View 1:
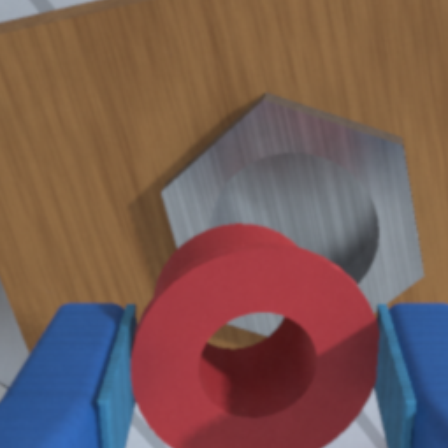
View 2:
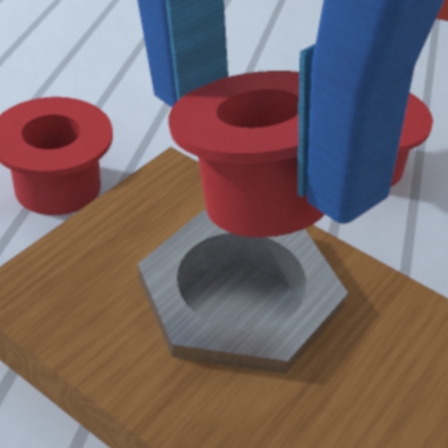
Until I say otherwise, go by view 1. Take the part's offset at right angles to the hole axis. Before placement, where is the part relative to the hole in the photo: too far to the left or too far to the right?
It's too far to the left.
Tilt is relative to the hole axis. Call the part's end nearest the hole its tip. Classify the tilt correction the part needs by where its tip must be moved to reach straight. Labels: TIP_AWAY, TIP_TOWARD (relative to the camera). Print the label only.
TIP_TOWARD
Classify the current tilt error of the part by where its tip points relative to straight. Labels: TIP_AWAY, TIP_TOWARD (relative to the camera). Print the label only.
TIP_AWAY
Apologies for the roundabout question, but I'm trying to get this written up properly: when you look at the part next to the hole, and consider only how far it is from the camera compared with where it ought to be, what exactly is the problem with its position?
It's too close to the camera
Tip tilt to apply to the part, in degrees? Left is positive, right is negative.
-14°
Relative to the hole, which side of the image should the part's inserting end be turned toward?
Right
